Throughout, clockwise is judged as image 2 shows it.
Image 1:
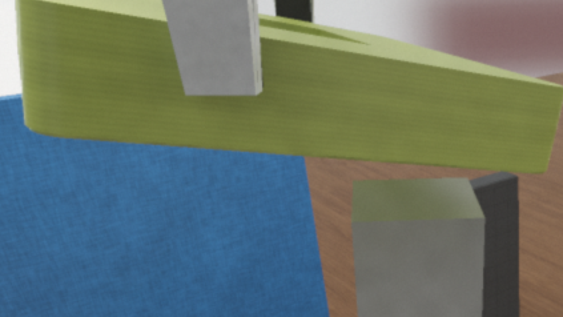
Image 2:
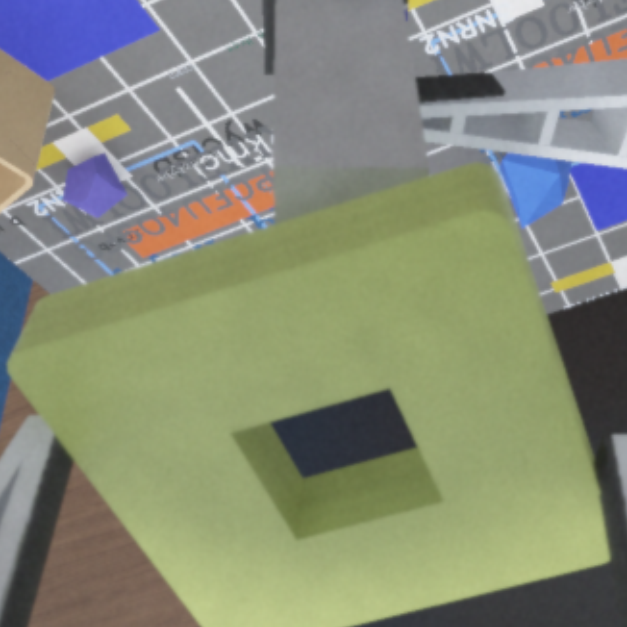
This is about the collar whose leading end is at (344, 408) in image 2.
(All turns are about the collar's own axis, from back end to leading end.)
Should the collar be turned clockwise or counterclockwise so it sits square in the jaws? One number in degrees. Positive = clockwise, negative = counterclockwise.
+23

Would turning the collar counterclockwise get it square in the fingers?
no

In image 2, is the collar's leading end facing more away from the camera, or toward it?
away
